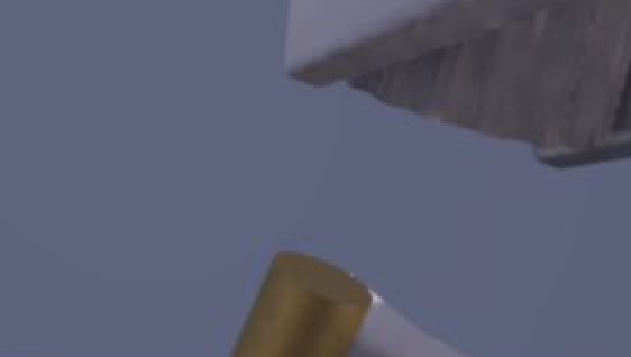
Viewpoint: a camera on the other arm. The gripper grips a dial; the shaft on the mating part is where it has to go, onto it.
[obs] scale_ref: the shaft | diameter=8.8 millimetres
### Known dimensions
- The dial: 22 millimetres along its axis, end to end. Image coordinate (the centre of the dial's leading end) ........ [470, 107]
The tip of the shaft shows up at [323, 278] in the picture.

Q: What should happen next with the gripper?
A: Swing the dial's rear end 9° right, pivoting on its leading end. Shift the dial 5.0 mm left and 4.6 mm closer to the camera. Then slide it straight on.
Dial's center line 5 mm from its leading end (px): [486, 48]
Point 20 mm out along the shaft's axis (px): [422, 59]
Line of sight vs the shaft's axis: 72°
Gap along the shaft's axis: 17.2 mm
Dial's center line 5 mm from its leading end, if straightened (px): [495, 52]
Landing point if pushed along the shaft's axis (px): [385, 288]
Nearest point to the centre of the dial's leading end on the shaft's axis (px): [408, 91]
